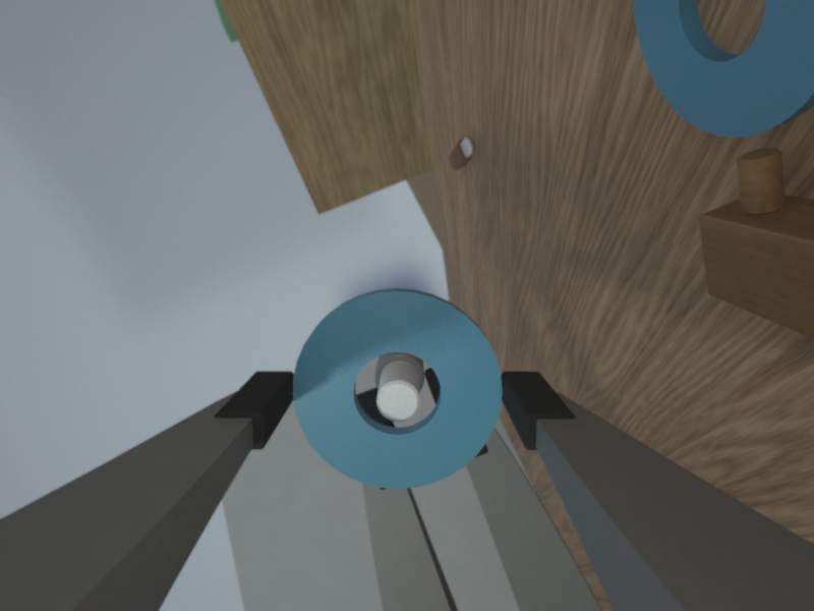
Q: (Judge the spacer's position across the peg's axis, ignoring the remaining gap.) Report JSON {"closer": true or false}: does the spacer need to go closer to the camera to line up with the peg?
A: {"closer": false}

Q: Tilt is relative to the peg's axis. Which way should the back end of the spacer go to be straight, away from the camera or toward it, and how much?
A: Toward the camera, 2 degrees.

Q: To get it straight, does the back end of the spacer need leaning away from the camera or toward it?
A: Toward the camera

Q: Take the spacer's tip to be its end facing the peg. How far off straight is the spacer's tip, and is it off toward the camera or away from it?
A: 2°, toward the camera
